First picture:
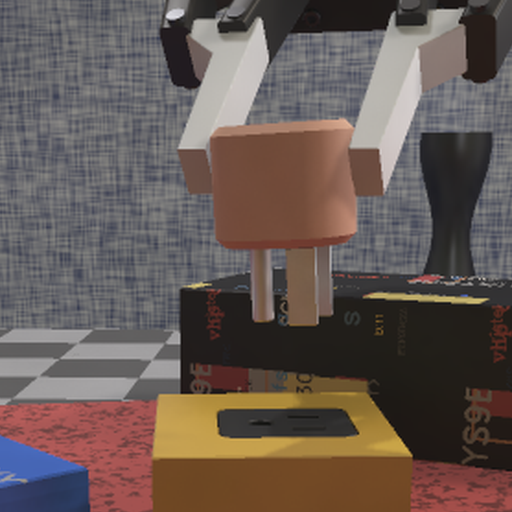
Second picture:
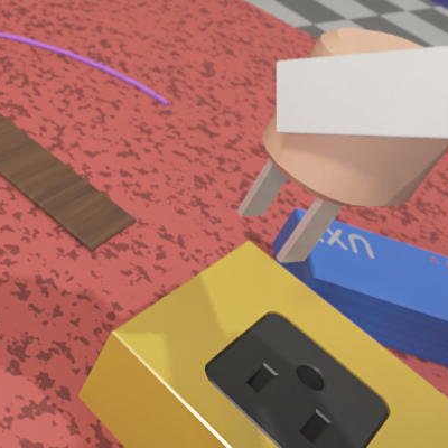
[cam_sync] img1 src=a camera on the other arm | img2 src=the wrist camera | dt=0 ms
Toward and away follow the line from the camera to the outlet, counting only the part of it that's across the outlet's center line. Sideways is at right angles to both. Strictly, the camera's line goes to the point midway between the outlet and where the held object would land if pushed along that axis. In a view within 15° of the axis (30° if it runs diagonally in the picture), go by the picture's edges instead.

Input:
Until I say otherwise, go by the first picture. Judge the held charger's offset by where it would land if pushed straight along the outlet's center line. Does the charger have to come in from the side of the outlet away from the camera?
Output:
No

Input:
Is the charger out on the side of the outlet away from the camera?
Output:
No

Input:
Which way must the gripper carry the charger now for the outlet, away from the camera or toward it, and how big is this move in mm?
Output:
Away from the camera, 18.6 mm.

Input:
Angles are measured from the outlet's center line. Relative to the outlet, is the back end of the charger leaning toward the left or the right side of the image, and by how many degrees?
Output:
Toward the left side, 3 degrees

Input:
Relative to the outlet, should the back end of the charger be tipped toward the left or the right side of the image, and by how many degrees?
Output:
Toward the right side, 3 degrees

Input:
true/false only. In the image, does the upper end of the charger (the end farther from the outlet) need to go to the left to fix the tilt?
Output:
false
